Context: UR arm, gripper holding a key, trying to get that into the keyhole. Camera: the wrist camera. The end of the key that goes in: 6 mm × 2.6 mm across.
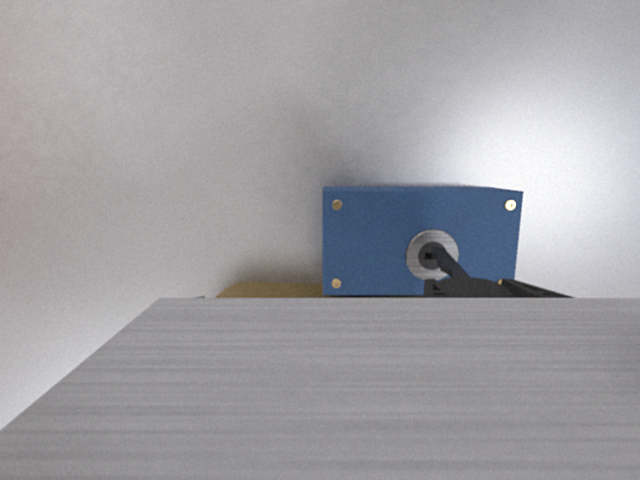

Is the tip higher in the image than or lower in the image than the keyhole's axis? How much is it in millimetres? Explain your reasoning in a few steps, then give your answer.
Tip at (434, 249), keyhole at (432, 255)
Gap along the axis ≈ 6.6 mm
Pushed straight in, it lands at (429, 245)
Its miss has a component of 10.5 px up in the image
Scale that way ≈ 2.39 px/mm
Offset = 10.5 / 2.39 = 4.4 mm
Answer: 4.4 mm higher
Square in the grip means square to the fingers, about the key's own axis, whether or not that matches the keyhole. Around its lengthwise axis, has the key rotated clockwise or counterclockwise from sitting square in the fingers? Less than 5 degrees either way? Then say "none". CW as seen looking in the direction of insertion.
none
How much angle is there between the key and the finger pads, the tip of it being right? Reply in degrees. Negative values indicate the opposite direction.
-1
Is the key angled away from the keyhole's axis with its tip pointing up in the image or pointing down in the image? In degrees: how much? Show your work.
Tip at (434, 249)
30 mm back along its center line: (462, 283)
If it were straight, that would be at (462, 270)
The difference has a component of 13.1 px down in the image
At about 3.08 px/mm, that's 13.1 / 3.08 = 4.3 mm
Its tail end leans asin(4.3 / 30) = 8° that way, so its tip points up in the image
Answer: 8 degrees up
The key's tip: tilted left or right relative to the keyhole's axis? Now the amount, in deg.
1 degree left
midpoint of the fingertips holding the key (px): (467, 289)
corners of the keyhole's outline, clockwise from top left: (424, 252), (440, 252), (440, 259), (424, 259)
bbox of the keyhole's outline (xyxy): [424, 252, 440, 259]
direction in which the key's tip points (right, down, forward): [-0.01, -0.33, 0.94]
